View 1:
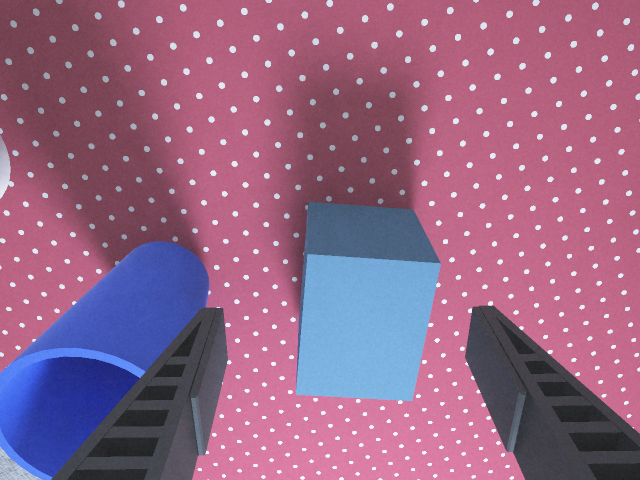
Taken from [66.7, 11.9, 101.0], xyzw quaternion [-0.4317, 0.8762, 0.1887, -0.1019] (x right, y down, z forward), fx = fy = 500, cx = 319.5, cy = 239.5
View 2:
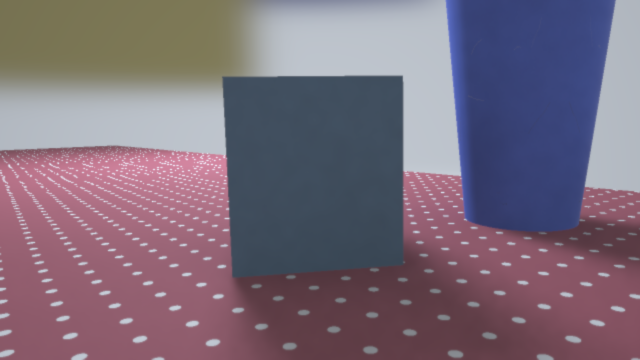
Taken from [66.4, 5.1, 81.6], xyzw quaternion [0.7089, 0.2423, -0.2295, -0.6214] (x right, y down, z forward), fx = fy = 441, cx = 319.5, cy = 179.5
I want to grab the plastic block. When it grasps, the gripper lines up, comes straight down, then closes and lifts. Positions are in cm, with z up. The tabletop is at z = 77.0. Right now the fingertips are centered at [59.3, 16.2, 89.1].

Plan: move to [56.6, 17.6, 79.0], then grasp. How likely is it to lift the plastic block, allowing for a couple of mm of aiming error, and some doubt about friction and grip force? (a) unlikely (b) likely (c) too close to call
c

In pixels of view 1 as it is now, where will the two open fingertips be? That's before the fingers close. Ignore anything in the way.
[274, 264] and [415, 263]

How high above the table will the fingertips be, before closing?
2.0 cm
